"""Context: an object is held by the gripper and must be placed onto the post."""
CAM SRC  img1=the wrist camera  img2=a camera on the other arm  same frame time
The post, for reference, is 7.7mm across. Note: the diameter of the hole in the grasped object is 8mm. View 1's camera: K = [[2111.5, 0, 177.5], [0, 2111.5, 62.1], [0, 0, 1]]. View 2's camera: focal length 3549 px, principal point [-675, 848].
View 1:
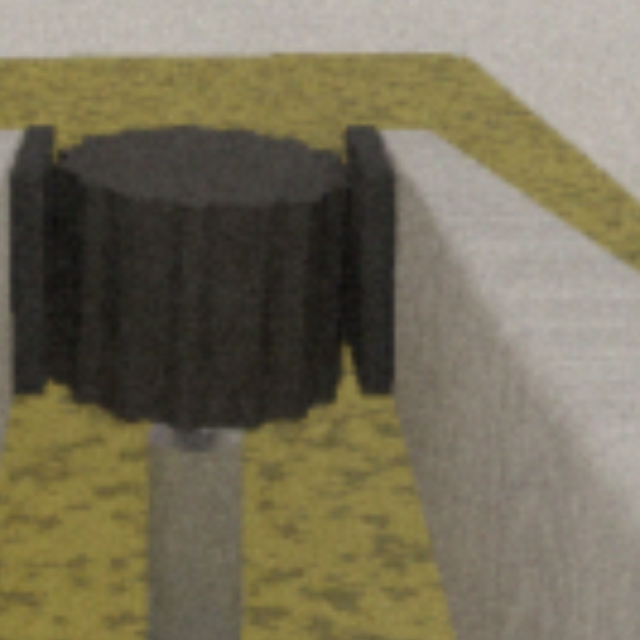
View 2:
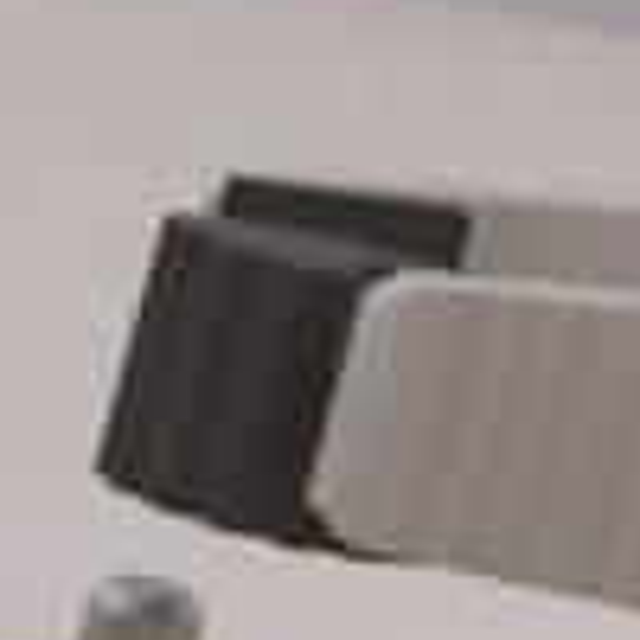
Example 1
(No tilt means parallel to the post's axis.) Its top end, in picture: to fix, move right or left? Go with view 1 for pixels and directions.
left
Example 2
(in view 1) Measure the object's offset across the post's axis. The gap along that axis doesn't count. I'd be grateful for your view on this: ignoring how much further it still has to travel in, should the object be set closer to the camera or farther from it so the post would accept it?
farther
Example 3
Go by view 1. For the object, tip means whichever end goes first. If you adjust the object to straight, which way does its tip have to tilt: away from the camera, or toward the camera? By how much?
Toward the camera, 2.7 degrees
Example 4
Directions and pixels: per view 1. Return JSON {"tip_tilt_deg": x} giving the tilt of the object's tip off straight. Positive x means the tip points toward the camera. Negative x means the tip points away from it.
{"tip_tilt_deg": -2.7}
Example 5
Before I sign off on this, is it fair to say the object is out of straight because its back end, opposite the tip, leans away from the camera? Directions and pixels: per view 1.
No
